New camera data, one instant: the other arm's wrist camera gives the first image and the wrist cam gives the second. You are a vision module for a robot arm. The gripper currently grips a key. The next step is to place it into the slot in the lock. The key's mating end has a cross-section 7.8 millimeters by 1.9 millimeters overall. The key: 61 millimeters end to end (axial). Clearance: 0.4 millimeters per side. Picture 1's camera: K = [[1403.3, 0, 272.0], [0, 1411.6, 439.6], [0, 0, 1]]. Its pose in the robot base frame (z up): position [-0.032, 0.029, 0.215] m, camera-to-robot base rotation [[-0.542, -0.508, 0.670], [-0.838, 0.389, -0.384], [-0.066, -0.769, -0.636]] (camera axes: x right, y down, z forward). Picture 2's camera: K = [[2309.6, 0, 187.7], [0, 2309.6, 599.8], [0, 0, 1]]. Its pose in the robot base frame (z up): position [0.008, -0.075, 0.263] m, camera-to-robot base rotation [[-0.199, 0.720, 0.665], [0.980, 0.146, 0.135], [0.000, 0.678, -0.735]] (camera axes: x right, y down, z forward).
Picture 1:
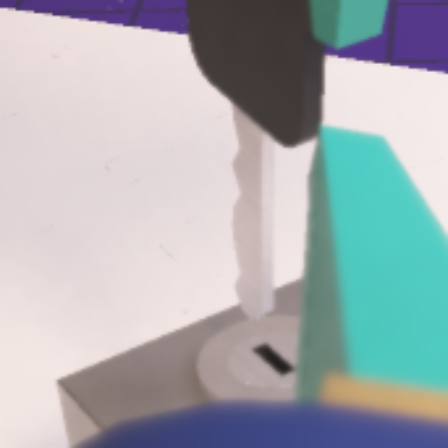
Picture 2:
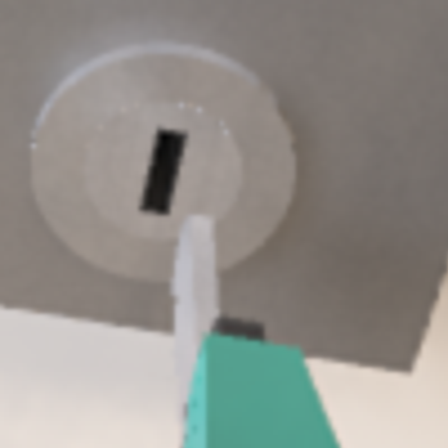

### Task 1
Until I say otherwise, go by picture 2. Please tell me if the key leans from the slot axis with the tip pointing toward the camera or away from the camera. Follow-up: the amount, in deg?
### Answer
Away, 7°
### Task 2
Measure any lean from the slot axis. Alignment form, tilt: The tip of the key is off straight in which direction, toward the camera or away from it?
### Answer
The tip is off straight by 7° away from the camera.
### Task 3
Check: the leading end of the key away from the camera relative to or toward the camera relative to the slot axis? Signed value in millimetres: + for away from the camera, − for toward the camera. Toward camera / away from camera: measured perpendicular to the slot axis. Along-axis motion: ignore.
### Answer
1
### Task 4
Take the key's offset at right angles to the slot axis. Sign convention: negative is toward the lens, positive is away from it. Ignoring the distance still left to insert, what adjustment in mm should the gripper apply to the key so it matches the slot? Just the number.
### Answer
-1
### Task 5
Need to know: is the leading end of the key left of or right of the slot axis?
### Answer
Right
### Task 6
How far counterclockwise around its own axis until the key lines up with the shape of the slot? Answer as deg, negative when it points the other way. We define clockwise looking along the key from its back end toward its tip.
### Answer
0
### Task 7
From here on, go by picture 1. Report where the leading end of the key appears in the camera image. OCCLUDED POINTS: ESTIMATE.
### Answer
(252, 313)
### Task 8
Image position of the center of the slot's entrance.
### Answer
(273, 359)
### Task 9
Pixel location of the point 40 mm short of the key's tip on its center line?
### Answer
(252, 65)
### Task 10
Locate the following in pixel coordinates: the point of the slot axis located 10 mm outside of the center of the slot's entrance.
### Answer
(269, 303)
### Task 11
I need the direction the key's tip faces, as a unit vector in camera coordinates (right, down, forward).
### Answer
[-0.01, 0.70, 0.72]
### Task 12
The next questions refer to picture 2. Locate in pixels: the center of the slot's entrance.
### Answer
(163, 172)
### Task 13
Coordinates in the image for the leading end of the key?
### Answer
(190, 241)
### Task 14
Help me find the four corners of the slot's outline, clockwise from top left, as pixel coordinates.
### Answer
(157, 127), (188, 132), (168, 216), (138, 210)
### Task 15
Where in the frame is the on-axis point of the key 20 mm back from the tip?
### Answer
(196, 358)
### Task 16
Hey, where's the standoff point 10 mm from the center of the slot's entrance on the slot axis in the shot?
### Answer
(162, 237)
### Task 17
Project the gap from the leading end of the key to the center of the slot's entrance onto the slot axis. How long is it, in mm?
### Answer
9 mm
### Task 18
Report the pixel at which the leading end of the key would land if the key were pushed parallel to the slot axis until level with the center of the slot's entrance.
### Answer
(190, 182)
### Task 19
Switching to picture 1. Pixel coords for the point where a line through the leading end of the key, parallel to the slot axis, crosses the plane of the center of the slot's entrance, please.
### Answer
(257, 364)
